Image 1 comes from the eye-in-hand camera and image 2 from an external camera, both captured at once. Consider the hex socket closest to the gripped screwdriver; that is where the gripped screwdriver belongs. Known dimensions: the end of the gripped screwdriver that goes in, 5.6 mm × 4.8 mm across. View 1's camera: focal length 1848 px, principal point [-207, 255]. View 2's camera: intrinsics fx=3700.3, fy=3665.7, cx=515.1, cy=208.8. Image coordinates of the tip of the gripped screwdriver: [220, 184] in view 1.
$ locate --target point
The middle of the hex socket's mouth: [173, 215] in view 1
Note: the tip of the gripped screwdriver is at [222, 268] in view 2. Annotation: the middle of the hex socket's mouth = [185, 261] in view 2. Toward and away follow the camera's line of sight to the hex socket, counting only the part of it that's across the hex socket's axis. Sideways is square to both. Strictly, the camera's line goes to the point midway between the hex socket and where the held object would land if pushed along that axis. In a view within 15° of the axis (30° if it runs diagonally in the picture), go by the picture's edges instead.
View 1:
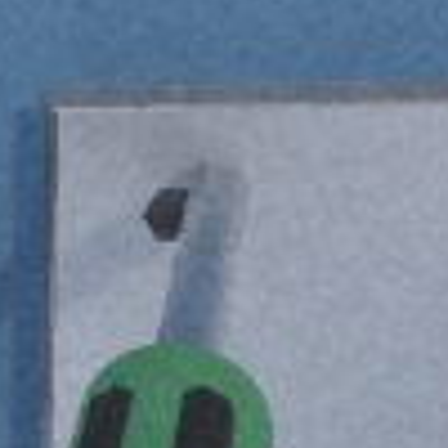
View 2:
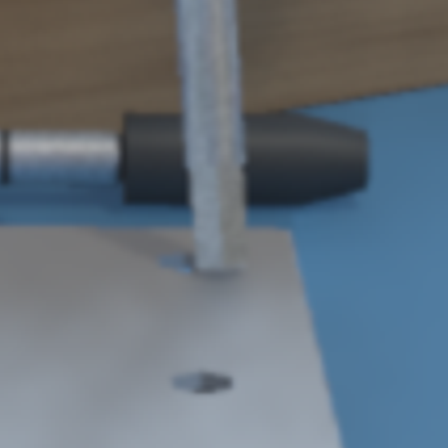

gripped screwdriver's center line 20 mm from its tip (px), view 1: [204, 268]
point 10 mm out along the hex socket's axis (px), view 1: [191, 248]
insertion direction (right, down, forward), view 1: [0.03, -0.33, 0.94]
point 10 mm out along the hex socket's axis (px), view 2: [188, 163]
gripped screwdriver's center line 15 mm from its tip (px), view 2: [212, 113]
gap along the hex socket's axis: 1 mm
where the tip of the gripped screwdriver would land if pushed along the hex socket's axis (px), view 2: [222, 275]
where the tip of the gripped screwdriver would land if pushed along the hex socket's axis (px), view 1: [219, 182]
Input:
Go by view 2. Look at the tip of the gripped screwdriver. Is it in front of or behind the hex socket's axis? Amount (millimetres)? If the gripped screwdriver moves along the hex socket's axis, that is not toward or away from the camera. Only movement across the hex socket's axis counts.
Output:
in front, 4 mm
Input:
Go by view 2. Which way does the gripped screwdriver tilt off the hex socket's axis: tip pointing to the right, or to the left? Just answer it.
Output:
right
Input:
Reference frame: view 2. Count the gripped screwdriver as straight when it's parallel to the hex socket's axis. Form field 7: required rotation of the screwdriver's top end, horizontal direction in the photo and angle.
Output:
Right, 5.3°
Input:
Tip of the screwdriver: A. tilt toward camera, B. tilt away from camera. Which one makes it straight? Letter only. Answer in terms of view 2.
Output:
B
